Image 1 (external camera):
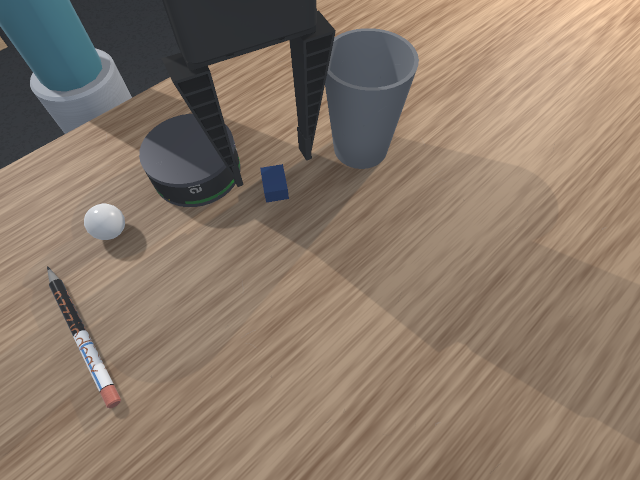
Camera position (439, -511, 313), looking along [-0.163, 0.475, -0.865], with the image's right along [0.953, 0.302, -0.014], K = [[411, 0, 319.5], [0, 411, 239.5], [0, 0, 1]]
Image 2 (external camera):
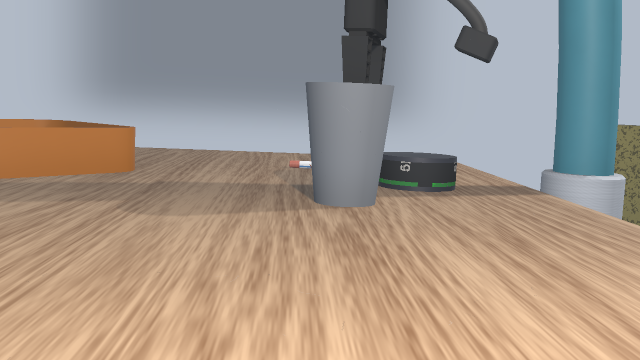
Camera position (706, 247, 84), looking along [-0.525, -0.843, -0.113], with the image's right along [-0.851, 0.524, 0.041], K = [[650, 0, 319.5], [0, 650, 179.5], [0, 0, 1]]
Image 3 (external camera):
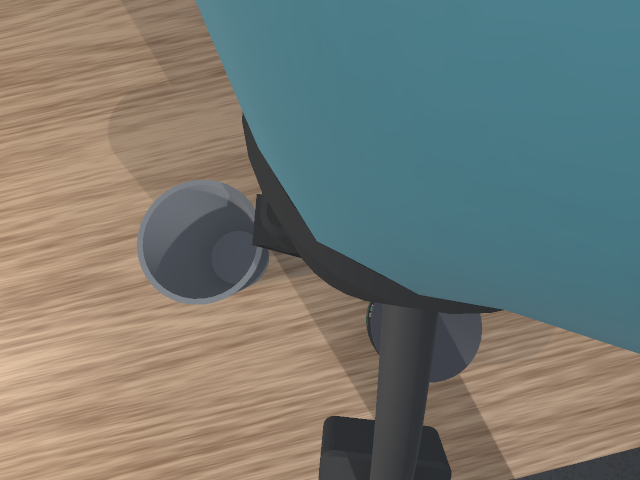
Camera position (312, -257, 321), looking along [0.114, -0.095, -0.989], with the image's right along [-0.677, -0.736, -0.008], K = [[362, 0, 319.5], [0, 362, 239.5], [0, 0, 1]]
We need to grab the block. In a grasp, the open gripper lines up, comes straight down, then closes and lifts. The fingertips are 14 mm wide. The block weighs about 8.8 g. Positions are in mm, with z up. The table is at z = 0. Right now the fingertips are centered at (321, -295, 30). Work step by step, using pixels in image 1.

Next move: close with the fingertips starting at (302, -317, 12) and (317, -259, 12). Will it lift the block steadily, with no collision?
Open fingertips: (245, 192) and (283, 150)
Their height above the table: 12 mm
Way in: clear.
The fingers overlap it by 3 mm from their tips.
They meet a corner or a slope.
That's too steep for friction to hold.
Answer: No.
